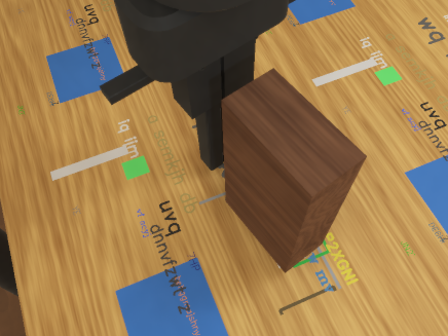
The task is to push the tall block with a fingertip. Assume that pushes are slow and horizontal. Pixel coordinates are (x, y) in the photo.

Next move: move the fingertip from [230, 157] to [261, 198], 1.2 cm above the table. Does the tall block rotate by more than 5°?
No.
